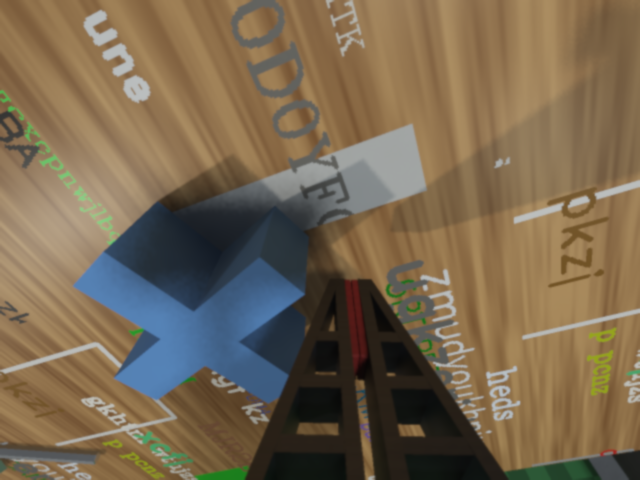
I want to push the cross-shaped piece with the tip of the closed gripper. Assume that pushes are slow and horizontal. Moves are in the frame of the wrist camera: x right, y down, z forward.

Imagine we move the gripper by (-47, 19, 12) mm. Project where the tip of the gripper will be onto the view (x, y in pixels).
(208, 341)

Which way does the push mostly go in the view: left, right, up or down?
left

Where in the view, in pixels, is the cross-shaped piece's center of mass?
(214, 305)

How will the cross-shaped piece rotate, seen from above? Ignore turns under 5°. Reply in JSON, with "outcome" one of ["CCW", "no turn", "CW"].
{"outcome": "CW"}

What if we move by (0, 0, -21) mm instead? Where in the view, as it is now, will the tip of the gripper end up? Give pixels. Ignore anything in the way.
(358, 304)
